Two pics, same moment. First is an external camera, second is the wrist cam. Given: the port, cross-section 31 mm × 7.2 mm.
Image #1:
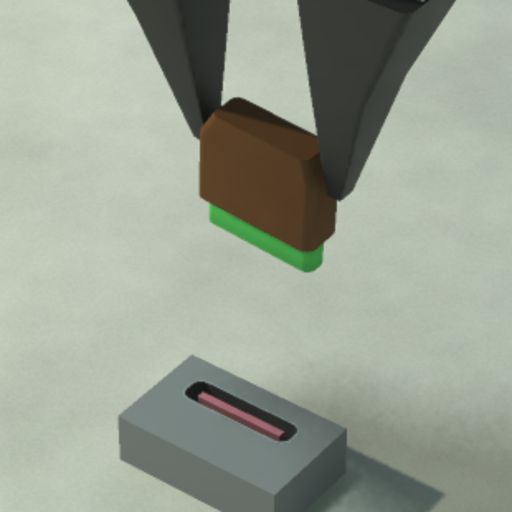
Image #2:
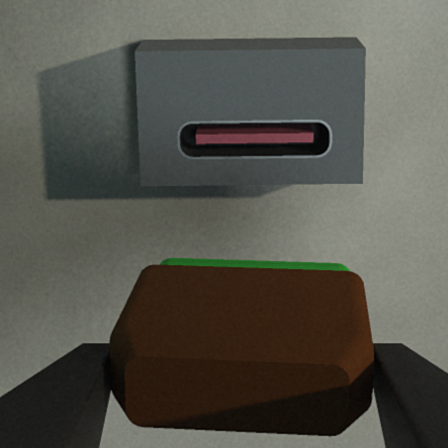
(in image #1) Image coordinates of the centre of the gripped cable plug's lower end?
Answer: (265, 240)

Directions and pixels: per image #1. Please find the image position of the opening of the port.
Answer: (240, 411)

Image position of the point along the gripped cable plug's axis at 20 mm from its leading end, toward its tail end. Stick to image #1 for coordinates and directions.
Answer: (268, 173)

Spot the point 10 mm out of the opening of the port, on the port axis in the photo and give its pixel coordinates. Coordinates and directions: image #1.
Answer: (240, 379)

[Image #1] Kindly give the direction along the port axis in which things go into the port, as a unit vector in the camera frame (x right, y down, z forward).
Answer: [0.03, 0.78, 0.62]

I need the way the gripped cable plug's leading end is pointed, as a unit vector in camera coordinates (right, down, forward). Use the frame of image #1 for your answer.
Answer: [-0.01, 0.74, 0.68]

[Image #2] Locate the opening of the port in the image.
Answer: (254, 139)

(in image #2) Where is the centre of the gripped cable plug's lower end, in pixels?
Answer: (254, 279)

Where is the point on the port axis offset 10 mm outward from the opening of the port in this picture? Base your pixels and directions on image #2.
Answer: (255, 154)

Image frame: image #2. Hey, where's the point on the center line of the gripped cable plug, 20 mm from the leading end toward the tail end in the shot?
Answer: (244, 342)

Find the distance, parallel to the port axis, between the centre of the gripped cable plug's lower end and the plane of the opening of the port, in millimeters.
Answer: 45.9 mm

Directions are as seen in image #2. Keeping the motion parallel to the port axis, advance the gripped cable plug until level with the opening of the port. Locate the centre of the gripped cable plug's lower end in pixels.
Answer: (251, 181)

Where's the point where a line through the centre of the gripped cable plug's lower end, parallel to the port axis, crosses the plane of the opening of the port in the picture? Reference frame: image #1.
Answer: (266, 392)

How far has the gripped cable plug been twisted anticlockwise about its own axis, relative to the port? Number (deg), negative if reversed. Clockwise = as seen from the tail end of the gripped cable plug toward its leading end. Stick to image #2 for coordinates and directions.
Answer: -1

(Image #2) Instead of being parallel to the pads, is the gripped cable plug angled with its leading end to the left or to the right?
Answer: right

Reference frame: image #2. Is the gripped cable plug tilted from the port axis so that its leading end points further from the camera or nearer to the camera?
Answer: further

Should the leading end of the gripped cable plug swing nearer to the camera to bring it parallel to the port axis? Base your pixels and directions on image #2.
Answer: yes

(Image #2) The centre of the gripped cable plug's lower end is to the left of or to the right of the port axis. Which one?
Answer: left

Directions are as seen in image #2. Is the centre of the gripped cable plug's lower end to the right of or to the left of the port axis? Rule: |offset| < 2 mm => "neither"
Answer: neither

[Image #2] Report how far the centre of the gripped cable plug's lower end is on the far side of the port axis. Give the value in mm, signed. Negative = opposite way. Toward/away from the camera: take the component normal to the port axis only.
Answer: 9.1

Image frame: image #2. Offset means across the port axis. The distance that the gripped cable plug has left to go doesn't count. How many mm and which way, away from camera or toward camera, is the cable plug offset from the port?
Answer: 9.1 mm away from the camera.

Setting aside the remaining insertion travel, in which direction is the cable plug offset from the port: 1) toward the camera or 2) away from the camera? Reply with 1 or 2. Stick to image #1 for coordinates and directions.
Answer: 2

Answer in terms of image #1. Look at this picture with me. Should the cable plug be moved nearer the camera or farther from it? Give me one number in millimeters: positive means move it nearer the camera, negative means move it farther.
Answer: +6.8 mm
